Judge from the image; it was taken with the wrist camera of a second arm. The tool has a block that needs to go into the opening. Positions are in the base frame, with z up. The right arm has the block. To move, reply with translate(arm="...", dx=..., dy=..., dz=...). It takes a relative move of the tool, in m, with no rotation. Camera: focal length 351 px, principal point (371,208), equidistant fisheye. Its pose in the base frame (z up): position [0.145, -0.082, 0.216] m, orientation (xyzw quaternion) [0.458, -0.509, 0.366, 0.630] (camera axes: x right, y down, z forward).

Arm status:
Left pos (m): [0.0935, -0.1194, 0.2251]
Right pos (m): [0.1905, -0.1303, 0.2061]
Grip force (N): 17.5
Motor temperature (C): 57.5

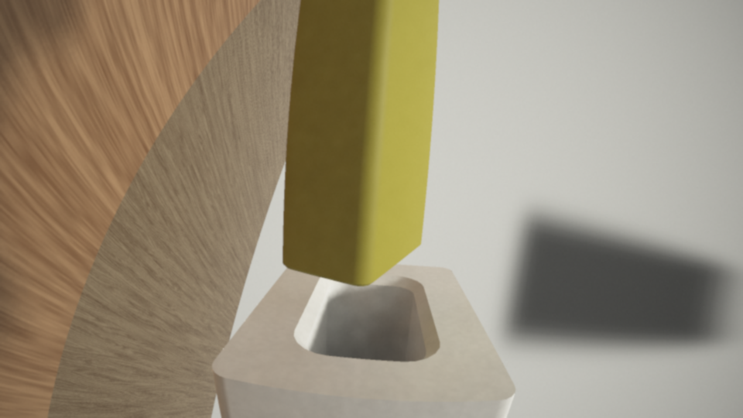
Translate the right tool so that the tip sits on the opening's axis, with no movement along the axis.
translate(arm="right", dx=0.0000, dy=-0.0014, dz=0.0016)
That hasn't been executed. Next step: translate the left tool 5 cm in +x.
translate(arm="left", dx=0.0500, dy=0.0000, dz=0.0000)
